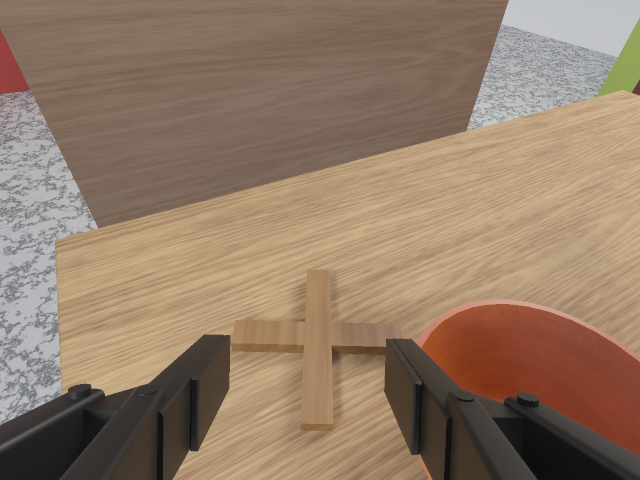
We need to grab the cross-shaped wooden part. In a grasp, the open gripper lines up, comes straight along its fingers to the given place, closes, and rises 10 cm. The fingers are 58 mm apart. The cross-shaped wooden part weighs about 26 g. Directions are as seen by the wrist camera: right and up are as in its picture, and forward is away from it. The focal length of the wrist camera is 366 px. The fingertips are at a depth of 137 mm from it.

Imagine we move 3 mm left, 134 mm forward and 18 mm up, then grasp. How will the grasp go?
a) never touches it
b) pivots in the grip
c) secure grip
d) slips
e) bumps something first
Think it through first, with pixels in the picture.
Open fingertips: [271, 276] and [349, 278]
Their height above the table: 26 mm
Way in: clear.
Between the pads: nothing. They close 10 mm to the side of it.
Answer: a
